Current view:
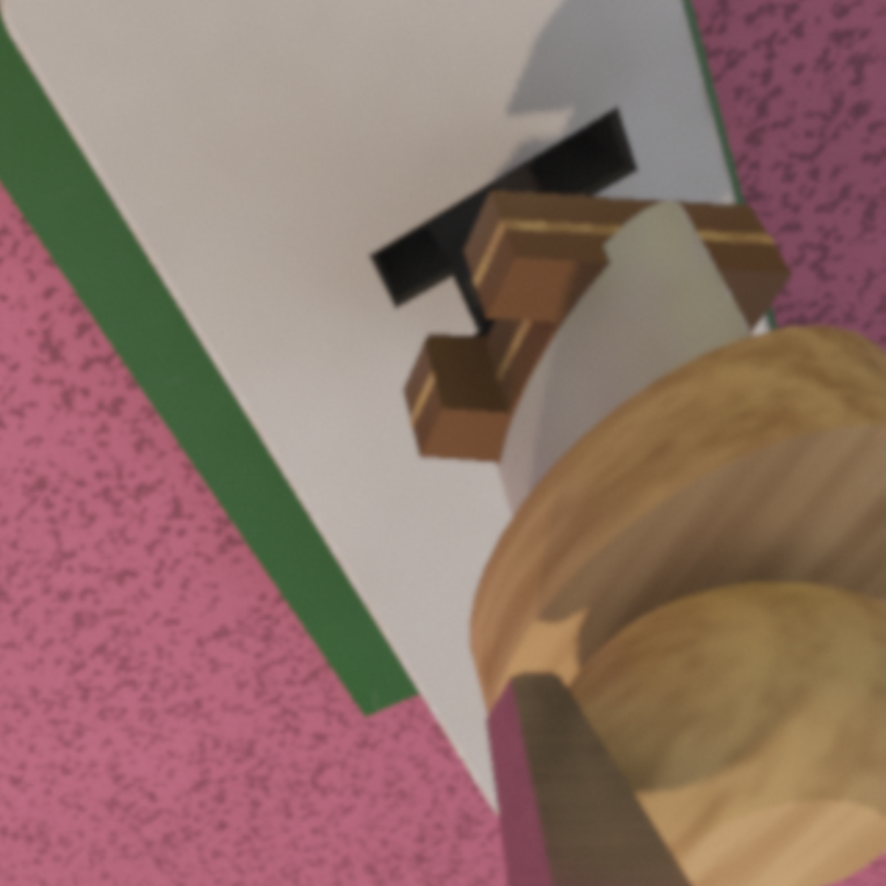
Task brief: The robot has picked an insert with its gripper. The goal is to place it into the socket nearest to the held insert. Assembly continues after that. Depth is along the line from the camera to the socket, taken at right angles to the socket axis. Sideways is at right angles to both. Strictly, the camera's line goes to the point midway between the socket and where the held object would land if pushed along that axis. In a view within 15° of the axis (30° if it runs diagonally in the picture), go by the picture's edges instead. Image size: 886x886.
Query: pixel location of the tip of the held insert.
(559, 298)

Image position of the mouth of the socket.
(523, 272)

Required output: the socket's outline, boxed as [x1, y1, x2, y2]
[388, 132, 659, 391]

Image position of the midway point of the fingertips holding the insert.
(697, 687)

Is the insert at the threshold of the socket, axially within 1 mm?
No

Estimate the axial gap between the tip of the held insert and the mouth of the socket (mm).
12.4

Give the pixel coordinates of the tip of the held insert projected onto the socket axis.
(568, 325)

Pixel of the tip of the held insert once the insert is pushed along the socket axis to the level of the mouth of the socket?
(515, 245)

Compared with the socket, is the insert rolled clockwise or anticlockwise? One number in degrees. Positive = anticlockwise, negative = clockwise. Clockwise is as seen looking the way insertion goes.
-38

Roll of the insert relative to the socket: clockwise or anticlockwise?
Clockwise

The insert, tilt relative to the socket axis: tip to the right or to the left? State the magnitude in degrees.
9° right

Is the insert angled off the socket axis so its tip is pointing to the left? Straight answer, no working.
No

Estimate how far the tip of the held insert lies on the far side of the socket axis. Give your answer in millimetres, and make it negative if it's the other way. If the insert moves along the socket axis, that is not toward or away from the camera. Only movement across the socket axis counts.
-3.9

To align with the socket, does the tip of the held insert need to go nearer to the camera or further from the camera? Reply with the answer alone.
Further
